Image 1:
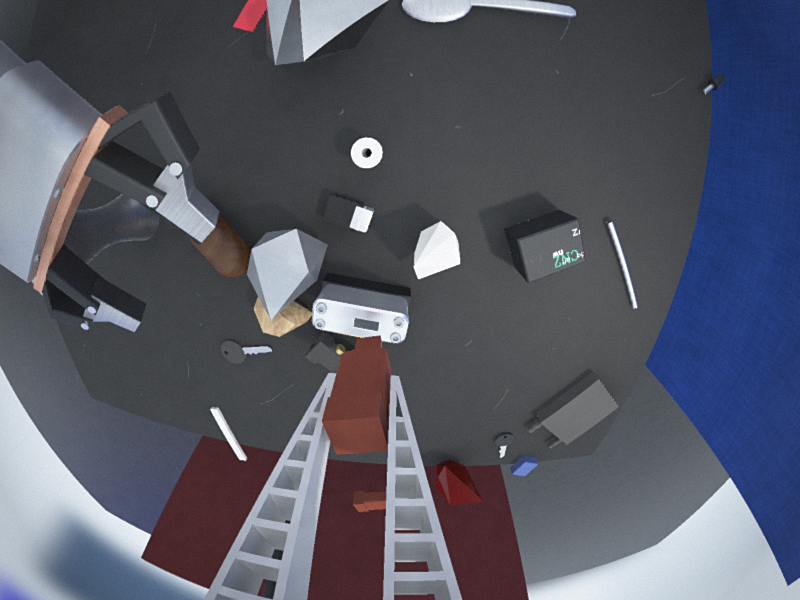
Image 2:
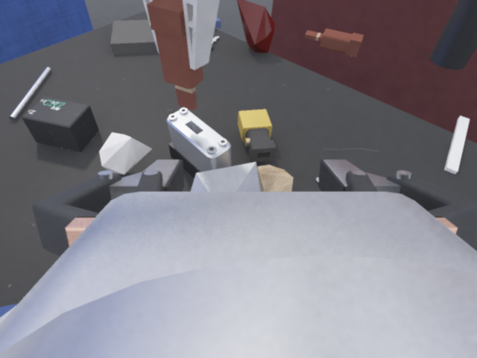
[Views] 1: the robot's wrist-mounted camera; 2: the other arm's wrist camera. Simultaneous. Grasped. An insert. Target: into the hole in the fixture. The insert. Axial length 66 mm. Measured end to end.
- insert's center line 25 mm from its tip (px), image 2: [183, 73]
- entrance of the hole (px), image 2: [193, 127]
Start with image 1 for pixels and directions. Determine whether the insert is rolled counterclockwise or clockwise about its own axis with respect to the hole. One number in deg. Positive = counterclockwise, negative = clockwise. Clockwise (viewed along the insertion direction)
20
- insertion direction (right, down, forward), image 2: [0.01, 0.61, 0.80]
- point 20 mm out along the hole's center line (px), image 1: [362, 342]
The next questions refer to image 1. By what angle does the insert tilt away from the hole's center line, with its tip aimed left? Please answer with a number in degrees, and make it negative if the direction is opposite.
1
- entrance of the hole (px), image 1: [366, 324]
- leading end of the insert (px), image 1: [369, 339]
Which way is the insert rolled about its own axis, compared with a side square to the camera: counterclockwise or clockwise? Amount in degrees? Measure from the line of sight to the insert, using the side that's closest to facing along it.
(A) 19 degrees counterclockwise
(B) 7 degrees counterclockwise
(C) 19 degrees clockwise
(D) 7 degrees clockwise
A
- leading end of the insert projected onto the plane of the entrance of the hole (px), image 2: [191, 124]
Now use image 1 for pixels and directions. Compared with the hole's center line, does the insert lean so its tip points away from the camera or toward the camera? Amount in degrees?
3 degrees toward
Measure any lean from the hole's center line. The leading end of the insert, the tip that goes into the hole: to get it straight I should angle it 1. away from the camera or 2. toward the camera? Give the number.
1
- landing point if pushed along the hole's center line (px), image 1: [372, 325]
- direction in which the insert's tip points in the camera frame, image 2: [-0.01, 0.64, 0.77]
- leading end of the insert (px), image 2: [187, 106]
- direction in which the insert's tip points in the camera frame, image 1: [-0.01, -0.41, 0.91]
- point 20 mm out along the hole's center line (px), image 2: [190, 105]
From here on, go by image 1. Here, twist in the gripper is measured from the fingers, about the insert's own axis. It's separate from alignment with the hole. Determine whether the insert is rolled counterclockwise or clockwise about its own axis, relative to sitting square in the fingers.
counterclockwise
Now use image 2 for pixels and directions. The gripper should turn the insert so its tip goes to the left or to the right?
So the tip goes to the right.
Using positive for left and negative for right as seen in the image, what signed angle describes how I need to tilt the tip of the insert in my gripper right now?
-2°
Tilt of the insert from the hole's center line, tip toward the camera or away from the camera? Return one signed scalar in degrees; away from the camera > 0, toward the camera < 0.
-2
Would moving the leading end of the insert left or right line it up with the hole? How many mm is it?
1.8 mm right
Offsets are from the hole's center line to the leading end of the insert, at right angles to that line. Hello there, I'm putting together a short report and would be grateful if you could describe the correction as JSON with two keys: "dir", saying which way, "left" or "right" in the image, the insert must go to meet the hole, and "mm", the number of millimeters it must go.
{"dir": "right", "mm": 1.8}
